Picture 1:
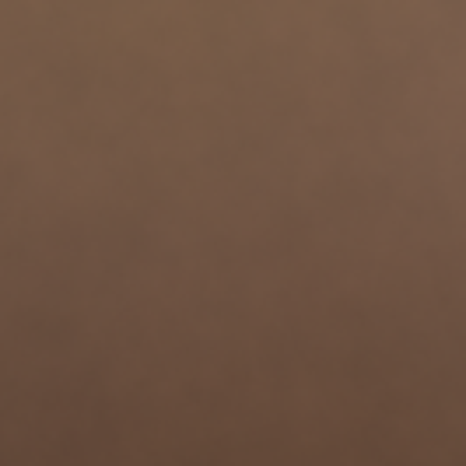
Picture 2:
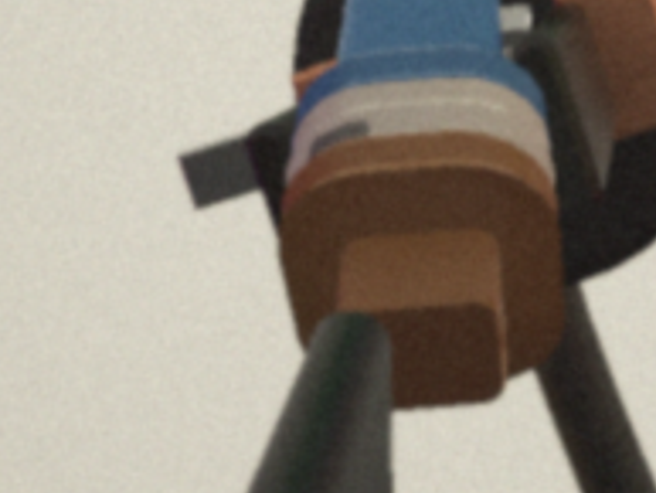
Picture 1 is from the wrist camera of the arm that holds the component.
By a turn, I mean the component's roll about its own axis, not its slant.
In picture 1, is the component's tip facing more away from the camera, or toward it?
away
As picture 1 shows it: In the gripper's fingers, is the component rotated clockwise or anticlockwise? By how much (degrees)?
anticlockwise, 15.9 deg
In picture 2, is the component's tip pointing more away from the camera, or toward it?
toward
